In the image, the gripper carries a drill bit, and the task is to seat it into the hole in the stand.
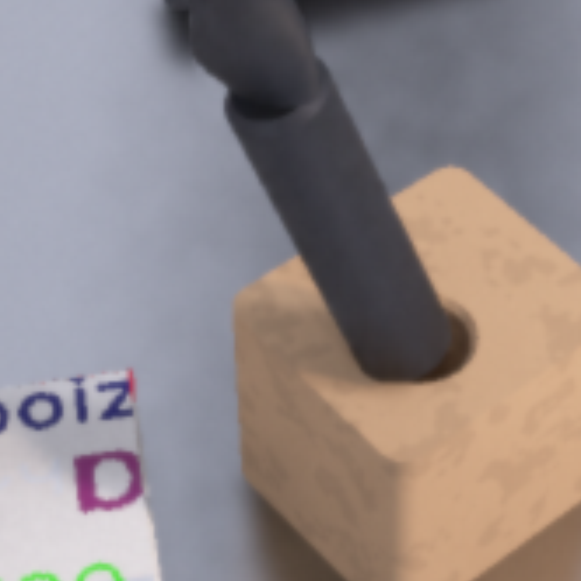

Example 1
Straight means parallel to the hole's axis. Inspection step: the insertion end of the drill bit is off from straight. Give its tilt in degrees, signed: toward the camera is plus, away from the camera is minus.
-4.2°
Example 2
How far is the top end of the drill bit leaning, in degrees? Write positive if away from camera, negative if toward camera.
-4.2°
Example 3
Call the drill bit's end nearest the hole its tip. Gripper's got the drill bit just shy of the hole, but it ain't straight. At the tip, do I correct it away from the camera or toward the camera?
Toward
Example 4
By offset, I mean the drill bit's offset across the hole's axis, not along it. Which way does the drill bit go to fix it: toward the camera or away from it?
Away from the camera, 2.4 mm.
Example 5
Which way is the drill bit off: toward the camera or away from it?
Toward the camera, 2.4 mm.
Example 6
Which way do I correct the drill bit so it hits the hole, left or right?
right
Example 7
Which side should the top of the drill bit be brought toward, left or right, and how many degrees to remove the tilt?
Right, 17.1°
